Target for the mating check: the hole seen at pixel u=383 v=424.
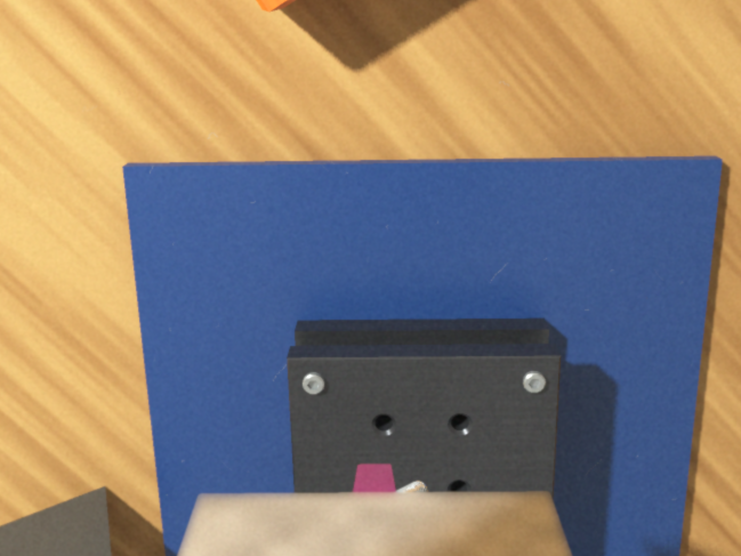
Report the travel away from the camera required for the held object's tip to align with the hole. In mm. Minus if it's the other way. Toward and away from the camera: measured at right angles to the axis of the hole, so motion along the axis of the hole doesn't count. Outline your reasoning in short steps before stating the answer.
Tip at [419, 490], hole at [383, 424]
Gap along the axis ≈ 43.6 mm
Pushed straight in, it lands at [413, 363]
Its miss has a component of 60.6 px nearer to the camera
Scale that way ≈ 4.24 px/mm
Offset = 60.6 / 4.24 = 14.3 mm
Final answer: 14.3

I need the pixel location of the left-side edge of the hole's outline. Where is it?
[374, 424]

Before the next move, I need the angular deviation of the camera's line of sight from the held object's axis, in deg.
29 deg

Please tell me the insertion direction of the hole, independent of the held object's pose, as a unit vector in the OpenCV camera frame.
[0.02, -0.29, 0.96]

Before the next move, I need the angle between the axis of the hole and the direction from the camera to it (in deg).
31 deg
